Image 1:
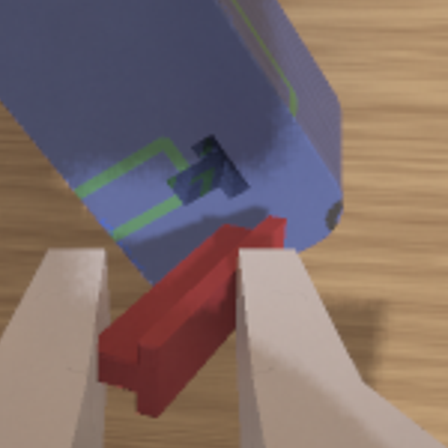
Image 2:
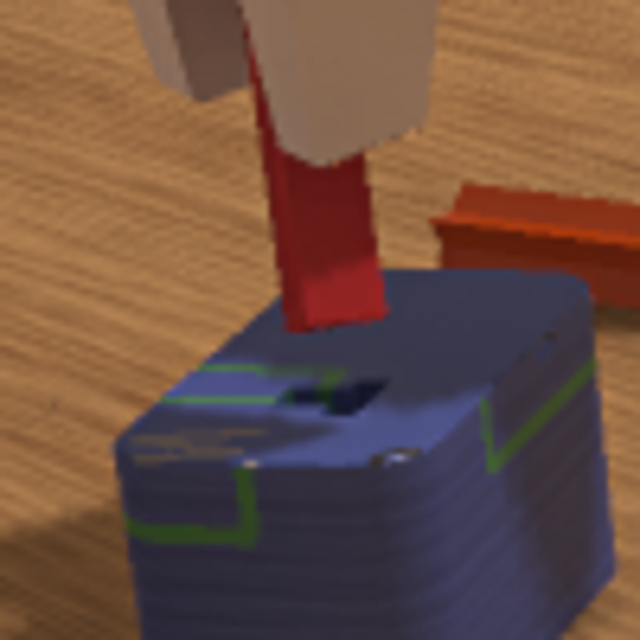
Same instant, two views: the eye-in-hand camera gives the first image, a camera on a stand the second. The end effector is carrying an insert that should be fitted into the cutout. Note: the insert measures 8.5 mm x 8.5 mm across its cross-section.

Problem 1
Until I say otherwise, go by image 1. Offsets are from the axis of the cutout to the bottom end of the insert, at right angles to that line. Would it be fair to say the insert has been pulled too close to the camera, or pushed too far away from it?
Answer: pushed
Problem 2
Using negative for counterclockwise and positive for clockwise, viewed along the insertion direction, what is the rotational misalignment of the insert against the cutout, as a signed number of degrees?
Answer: +35°
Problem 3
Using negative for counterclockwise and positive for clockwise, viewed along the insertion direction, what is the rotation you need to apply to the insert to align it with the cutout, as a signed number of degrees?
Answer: -35°
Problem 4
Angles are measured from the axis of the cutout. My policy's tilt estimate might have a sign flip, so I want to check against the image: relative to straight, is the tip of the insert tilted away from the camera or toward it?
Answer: The tip is tilted away from the camera.
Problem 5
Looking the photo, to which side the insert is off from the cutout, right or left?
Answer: Right
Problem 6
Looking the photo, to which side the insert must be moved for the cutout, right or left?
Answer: Left
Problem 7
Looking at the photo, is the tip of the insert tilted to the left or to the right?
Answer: To the right.
